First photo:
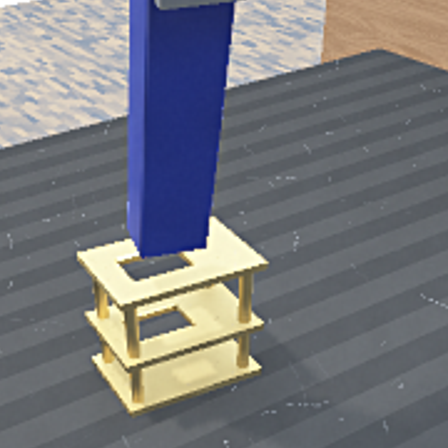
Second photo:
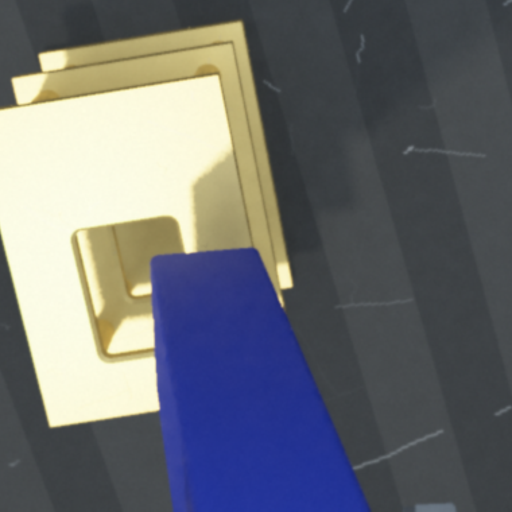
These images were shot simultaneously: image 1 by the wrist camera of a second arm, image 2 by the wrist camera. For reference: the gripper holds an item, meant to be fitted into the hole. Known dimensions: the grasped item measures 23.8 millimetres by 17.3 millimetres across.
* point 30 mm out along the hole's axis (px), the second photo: (104, 370)
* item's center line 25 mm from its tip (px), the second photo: (225, 388)
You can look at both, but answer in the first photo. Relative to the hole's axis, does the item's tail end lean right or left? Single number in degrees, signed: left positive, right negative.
-5
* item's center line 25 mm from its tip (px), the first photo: (171, 169)
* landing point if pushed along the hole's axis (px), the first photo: (169, 279)
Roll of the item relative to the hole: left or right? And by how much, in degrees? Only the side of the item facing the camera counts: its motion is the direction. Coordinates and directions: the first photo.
9° left
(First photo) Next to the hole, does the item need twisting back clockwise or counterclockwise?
counterclockwise
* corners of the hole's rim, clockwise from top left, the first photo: (115, 259), (174, 243), (195, 263), (134, 281)
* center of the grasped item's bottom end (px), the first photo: (167, 237)
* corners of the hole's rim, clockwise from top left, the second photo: (72, 233), (174, 217), (201, 346), (102, 361)
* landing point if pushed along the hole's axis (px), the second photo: (217, 283)
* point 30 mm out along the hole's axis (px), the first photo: (149, 179)
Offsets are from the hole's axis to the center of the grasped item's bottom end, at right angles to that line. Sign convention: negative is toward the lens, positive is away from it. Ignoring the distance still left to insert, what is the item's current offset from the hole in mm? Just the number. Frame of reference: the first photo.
-13.0
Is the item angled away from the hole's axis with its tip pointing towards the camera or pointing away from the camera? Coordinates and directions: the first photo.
away
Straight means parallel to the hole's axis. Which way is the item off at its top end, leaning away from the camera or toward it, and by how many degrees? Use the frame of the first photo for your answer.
Toward the camera, 11°
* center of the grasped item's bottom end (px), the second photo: (207, 321)
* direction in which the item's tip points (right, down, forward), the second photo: [-0.22, -0.21, 0.95]
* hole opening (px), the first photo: (155, 261)
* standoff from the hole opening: 15.7 mm
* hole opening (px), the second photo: (137, 290)
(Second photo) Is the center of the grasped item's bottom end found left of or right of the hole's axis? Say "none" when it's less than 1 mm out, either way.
right
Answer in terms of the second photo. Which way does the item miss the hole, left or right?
right
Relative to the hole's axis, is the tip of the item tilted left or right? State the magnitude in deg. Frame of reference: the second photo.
10° left
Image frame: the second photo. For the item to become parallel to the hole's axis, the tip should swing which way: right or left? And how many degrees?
10° right
